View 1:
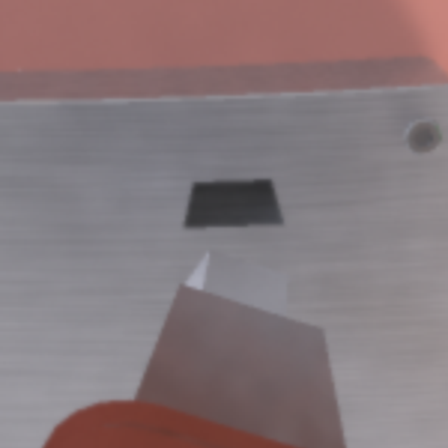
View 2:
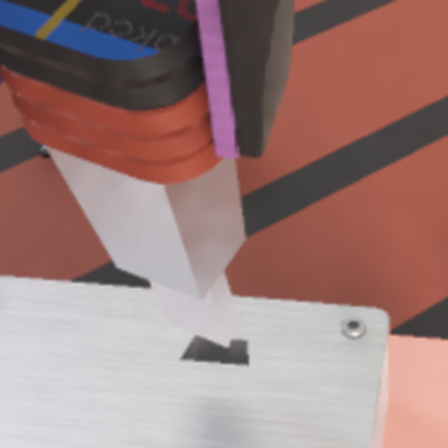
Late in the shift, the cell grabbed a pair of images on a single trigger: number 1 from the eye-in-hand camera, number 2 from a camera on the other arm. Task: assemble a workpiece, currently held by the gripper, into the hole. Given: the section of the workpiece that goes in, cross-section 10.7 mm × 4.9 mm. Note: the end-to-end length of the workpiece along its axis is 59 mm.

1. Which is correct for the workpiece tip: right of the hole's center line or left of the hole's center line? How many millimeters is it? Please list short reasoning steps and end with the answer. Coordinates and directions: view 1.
Tip at (241, 281), hole at (233, 203)
Gap along the axis ≈ 12.2 mm
Pushed straight in, it lands at (240, 248)
Its miss has a component of 6.3 px right
Scale that way ≈ 9.2 px/mm
Offset = 6.3 / 9.2 = 0.7 mm
Answer: right, 0.7 mm
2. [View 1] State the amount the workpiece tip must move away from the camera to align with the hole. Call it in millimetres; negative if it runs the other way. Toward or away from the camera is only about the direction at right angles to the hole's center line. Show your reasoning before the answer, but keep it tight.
View 1: tip at (241, 281), hole at (233, 203)
View 2: tip at (206, 323), hole at (217, 350)
Let g be the gap along the axis, d the offset away from view 1's camera, and s the offset to the right in view 1
s ≈ 0.7 mm
In view 1 it looks 8.0 mm out along the axis: 0.25 g + 0.97 d - 0.01 s = 8.0
In view 2 it looks 4.2 mm out along the axis: 0.65 g - 0.72 d - 0.25 s = 4.2
Solving: g = 12.3 mm, d = 5.1 mm
Answer: -5.1
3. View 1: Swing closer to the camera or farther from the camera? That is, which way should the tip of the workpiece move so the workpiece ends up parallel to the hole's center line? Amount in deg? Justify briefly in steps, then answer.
Tip at (241, 281)
30 mm back along its center line: (221, 433)
If it were straight, that would be at (243, 391)
The difference has a component of 42.8 px farther from the camera
At about 11.05 px/mm, that's 42.8 / 11.05 = 3.9 mm
Its tail end leans asin(3.9 / 30) = 7° that way, so its tip points closer to the camera
Answer: farther, 7 degrees
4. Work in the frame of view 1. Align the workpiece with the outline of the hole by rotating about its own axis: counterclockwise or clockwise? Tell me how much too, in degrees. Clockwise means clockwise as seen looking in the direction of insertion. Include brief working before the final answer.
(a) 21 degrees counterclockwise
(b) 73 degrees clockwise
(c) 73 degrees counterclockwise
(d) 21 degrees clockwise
Across its tip, its midline runs from (194, 266) to (286, 296)
Matched to the hole, that would run from (192, 281) to (289, 280)
So it's rolled about 21° clockwise
Answer: a
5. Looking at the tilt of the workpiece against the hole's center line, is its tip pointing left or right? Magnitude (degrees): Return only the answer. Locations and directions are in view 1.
right, 4 degrees
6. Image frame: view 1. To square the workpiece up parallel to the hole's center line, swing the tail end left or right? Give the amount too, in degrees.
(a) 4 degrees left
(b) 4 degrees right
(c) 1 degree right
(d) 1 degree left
b
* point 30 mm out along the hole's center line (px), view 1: (233, 287)
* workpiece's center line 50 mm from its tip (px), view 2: (115, 63)
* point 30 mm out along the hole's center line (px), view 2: (195, 209)
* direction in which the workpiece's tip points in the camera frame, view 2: [0.05, 0.54, 0.84]
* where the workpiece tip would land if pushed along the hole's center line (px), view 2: (215, 375)
